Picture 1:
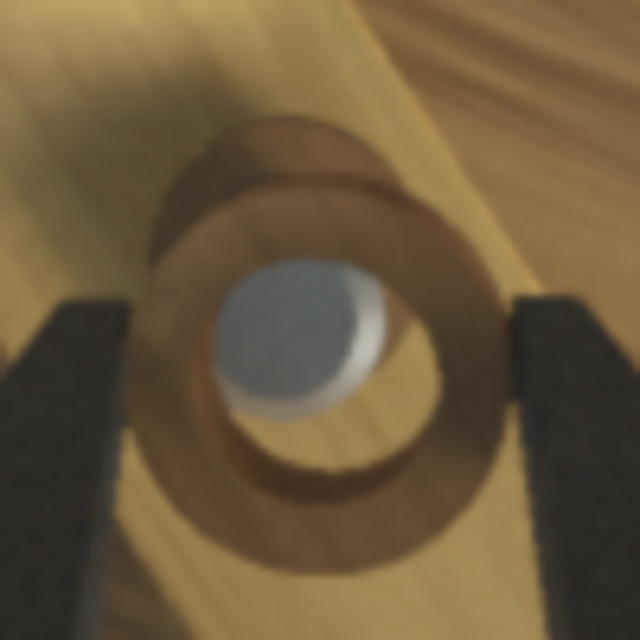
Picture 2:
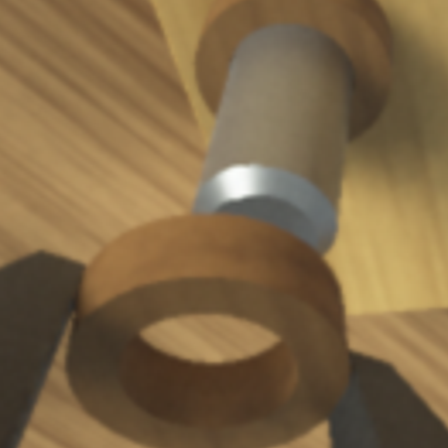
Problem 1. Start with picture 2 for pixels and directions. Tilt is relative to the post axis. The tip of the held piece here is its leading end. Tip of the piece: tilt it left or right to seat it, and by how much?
Right by 8°
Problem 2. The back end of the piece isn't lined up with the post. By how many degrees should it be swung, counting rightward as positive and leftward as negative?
-8°
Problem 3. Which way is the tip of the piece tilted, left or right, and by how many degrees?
Left, 8 degrees
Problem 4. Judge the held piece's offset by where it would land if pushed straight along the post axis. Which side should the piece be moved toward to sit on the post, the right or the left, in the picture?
right
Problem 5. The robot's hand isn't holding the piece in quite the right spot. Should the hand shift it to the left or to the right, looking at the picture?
It should shift it to the right.
